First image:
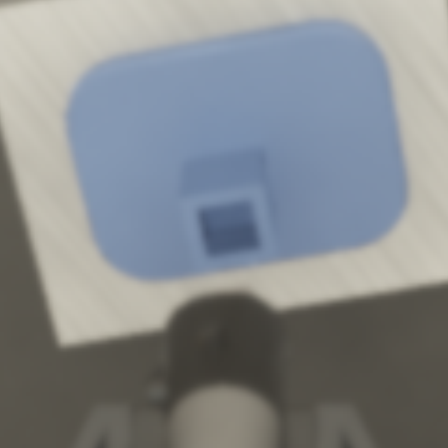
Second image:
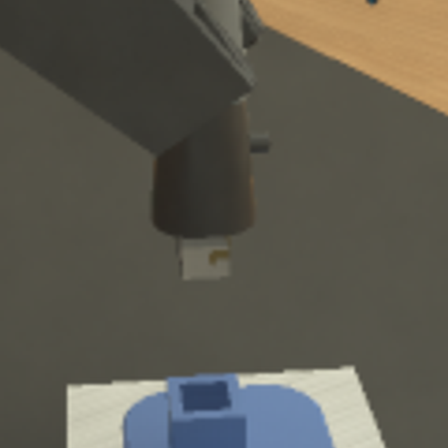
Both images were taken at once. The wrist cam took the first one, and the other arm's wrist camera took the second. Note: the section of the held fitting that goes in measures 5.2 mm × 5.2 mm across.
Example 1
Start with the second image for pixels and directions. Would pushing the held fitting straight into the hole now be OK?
Yes. It's lined up and straight, so guide it straight in.
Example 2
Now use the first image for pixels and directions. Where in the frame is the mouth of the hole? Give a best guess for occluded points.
[229, 228]
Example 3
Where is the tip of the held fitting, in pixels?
[226, 312]
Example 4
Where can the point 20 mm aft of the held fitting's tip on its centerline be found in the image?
[224, 439]
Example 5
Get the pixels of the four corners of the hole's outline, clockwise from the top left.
[195, 208], [251, 198], [262, 249], [207, 258]
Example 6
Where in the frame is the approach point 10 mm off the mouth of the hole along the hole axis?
[227, 275]
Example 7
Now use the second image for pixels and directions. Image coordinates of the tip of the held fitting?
[203, 266]
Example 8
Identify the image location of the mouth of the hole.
[205, 396]
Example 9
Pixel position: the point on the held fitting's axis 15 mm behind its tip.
[202, 140]
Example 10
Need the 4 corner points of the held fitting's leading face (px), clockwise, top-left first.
[178, 256], [224, 254], [230, 277], [182, 280]
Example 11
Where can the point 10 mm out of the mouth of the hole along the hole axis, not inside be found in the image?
[204, 322]
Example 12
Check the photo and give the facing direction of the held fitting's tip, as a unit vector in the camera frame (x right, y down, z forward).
[0.03, 0.89, 0.46]
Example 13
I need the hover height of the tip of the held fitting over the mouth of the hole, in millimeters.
17.1 mm
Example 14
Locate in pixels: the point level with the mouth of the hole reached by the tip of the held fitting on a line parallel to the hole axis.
[205, 396]
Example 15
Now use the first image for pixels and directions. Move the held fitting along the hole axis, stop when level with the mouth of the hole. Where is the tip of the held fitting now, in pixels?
[229, 228]
